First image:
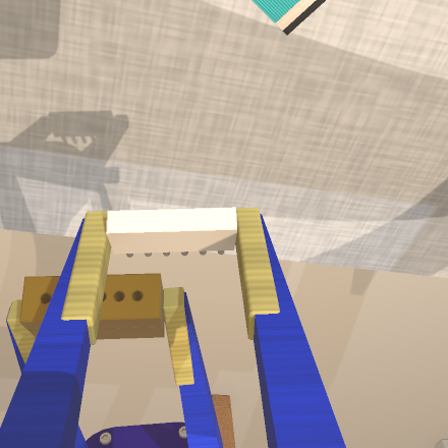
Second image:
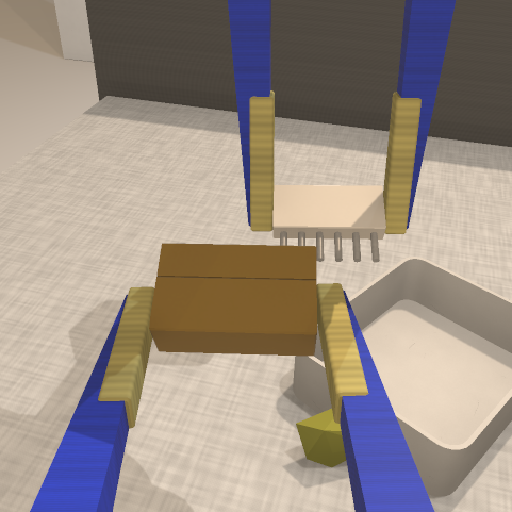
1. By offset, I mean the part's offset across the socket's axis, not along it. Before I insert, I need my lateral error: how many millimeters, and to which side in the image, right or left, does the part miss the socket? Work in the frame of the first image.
25.6 mm, right
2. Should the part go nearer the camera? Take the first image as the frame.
Yes
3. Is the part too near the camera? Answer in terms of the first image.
No
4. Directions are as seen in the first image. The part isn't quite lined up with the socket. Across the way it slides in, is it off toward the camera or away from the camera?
away
